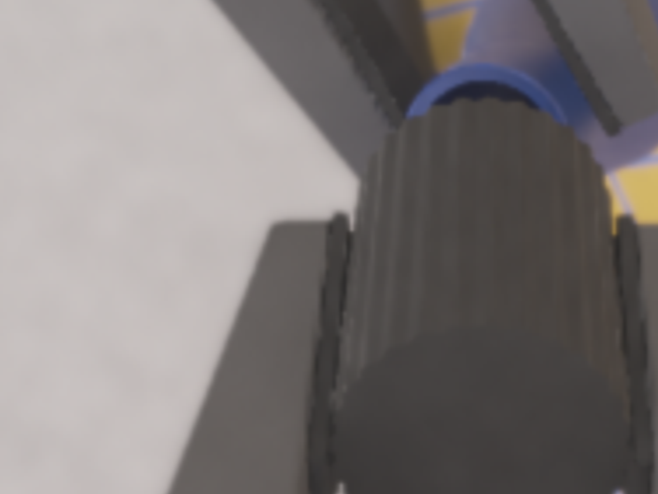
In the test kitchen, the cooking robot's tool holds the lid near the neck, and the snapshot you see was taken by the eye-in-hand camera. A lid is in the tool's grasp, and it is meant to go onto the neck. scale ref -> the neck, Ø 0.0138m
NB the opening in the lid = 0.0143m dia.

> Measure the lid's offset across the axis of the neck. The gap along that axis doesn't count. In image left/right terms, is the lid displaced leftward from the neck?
No
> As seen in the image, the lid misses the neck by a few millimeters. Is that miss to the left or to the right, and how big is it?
To the right, 0.6 mm
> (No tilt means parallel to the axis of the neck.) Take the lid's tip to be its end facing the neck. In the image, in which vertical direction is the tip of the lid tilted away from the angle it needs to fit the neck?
Up
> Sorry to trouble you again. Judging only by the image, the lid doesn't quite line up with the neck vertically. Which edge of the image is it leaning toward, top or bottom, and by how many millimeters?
Bottom, 3.9 mm
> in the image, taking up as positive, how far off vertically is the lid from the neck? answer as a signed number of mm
-3.9 mm
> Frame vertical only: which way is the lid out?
Toward the bottom
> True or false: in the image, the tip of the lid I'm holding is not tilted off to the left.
False
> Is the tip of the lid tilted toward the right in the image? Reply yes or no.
no
